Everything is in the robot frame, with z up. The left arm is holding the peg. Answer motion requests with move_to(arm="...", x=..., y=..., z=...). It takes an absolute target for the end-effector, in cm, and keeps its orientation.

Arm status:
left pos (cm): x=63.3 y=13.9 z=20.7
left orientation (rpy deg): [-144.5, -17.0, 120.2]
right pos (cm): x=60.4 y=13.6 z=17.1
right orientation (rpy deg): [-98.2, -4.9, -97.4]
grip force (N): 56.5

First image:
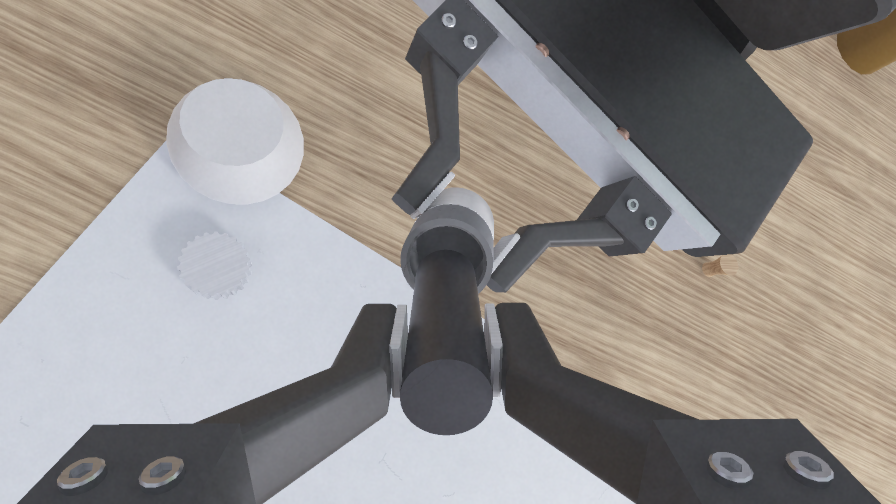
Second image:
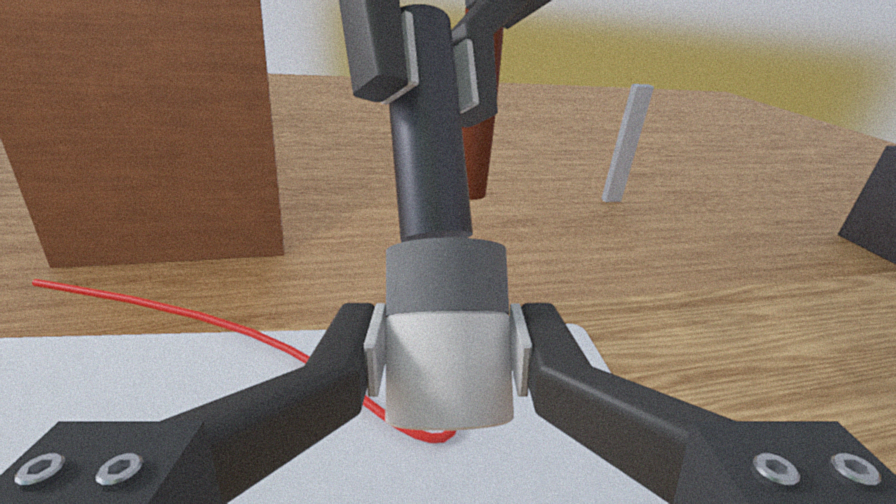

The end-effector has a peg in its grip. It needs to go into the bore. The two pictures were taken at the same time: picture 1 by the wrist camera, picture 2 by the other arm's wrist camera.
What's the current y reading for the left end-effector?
13.9

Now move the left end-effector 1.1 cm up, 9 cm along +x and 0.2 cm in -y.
move_to(arm="left", x=72.3, y=13.7, z=21.8)
